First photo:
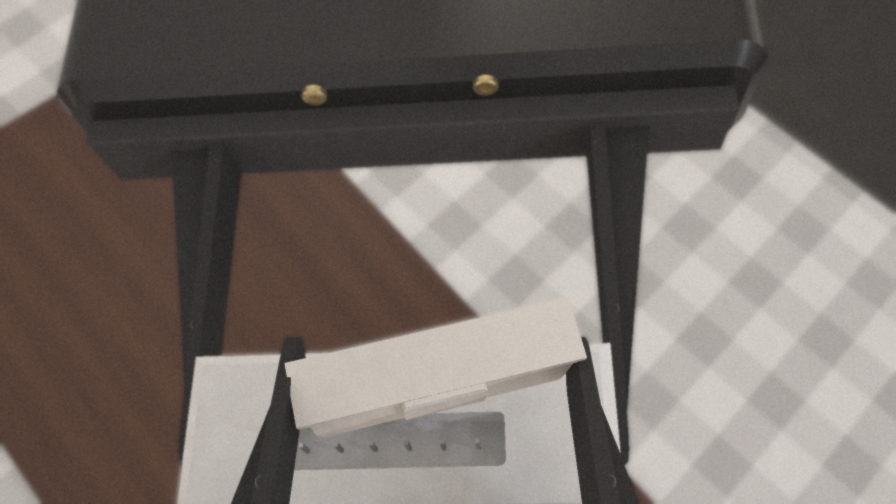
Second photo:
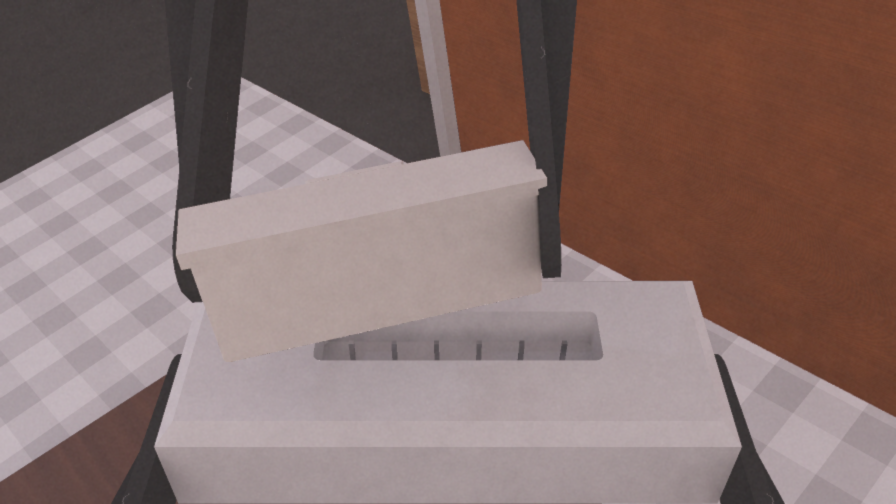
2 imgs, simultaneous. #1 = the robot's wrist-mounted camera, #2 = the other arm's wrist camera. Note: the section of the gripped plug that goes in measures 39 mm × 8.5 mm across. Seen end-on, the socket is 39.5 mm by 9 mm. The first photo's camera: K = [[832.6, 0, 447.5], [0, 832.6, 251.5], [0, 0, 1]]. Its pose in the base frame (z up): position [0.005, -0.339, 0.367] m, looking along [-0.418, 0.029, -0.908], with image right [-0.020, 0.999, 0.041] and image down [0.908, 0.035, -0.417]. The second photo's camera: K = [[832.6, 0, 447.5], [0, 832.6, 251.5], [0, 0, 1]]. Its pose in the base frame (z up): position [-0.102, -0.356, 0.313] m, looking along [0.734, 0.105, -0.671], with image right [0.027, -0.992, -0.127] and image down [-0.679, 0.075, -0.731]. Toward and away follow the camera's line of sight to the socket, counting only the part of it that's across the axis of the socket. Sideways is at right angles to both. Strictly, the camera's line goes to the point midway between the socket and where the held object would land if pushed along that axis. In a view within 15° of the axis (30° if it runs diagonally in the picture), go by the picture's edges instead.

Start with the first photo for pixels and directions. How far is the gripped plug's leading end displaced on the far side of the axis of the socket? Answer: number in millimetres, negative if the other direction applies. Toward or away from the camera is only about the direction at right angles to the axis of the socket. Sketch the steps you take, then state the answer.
The first photo: leading end at (436, 382), socket at (387, 441)
The second photo: leading end at (382, 306), socket at (458, 335)
Let g be the gap along the axis, d the offset away from the first photo's camera, and s the offset to the right in the first photo
s ≈ 11.3 mm
In the first photo it looks 2.9 mm out along the axis: 0.27 g + 0.95 d - 0.14 s = 2.9
In the second photo it looks 3.4 mm out along the axis: 0.66 g - 0.67 d - 0.35 s = 3.4
Solving: g = 12.4 mm, d = 1.2 mm
=> 1.2
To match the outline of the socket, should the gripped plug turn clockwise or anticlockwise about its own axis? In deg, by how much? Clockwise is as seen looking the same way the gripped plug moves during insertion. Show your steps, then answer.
Across its leading end, its midline runs from (313, 411) to (556, 353)
Matched to the socket, that would run from (311, 382) to (561, 381)
So it's rolled about 13° anticlockwise
=> 13 deg clockwise
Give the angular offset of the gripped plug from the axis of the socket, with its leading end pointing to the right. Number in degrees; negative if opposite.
-2
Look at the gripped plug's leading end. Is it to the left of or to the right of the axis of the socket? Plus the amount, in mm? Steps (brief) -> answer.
Leading end at (436, 382), socket at (387, 441)
Gap along the axis ≈ 12.5 mm
Pushed straight in, it lands at (443, 403)
Its miss has a component of 67.6 px to the right
Scale that way ≈ 5.99 px/mm
Offset = 67.6 / 5.99 = 11.3 mm
=> 11.3 mm right
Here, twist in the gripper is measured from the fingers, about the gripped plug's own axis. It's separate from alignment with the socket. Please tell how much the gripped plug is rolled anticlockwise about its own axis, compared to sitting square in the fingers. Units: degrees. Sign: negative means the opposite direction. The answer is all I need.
14
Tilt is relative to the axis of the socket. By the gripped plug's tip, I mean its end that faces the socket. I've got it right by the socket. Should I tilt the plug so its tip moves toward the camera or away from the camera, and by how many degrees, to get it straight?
Tip toward the camera, 8°
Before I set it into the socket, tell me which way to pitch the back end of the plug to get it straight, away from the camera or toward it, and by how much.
Away from the camera by 8°
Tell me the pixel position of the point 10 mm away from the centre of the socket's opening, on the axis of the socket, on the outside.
(377, 426)
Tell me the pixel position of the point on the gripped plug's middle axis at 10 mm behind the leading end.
(436, 369)
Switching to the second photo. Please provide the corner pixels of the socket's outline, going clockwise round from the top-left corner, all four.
(319, 311), (595, 311), (604, 360), (312, 360)
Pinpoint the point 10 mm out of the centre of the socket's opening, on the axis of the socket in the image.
(458, 284)
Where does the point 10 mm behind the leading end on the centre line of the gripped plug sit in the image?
(369, 241)
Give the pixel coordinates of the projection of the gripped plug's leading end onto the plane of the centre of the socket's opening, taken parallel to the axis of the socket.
(387, 370)
